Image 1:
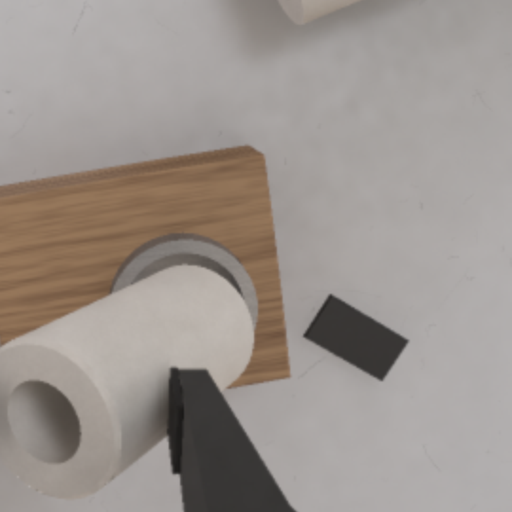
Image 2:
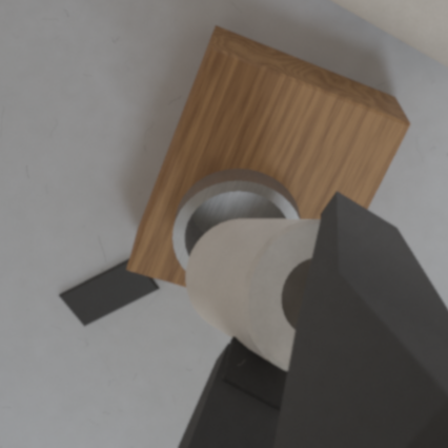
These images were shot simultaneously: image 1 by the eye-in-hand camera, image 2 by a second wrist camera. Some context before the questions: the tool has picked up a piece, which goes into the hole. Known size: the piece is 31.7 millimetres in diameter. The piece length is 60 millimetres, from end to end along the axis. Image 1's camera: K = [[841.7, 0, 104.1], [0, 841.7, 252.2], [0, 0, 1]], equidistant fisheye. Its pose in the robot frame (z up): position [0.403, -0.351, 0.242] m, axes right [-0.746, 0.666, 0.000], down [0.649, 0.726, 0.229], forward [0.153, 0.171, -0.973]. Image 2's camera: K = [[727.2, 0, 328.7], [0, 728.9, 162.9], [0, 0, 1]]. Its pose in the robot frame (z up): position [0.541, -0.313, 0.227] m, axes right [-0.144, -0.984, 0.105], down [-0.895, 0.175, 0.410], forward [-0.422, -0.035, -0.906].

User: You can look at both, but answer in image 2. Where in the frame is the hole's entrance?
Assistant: (238, 239)
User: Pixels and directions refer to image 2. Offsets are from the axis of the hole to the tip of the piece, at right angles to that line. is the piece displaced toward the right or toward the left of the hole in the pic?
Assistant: toward the right
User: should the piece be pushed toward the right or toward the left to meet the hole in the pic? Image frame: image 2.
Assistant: toward the left
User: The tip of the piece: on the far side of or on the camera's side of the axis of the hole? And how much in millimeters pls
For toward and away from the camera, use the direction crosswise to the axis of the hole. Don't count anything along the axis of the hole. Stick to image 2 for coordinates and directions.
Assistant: 1.1 mm to the far side
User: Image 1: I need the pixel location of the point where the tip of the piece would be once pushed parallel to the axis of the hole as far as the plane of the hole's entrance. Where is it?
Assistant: (185, 307)
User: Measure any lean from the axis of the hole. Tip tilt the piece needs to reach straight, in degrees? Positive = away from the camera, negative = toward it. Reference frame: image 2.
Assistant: -29°
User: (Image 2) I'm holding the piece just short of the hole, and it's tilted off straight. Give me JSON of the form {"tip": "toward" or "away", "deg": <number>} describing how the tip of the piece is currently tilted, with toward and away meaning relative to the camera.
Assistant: {"tip": "away", "deg": 29}
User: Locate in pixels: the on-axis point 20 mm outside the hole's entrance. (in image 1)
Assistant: (191, 338)
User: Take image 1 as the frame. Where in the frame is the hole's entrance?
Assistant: (183, 313)
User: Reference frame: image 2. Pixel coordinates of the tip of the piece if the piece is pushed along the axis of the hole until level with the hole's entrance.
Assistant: (242, 242)
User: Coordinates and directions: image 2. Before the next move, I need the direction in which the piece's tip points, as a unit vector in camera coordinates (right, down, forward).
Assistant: [-0.37, 0.07, 0.93]
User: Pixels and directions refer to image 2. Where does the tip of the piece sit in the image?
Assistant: (242, 275)
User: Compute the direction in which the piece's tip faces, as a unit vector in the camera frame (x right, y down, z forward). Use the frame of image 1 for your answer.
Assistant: [0.53, -0.20, 0.82]
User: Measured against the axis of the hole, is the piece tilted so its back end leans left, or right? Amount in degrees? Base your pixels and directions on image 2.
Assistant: 15° right
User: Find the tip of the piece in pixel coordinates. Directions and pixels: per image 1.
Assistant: (192, 329)
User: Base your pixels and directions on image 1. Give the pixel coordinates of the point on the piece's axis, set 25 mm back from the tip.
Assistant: (140, 362)
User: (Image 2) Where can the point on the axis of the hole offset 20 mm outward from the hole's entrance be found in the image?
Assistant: (237, 275)
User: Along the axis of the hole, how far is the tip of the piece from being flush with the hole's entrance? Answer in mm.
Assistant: 18.3 mm
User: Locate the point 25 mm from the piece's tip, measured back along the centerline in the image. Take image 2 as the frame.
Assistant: (268, 282)
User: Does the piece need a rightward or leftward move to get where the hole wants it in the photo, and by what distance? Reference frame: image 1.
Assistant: Leftward, 0.8 mm
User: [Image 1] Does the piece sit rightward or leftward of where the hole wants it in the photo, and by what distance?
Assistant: Rightward, 0.8 mm
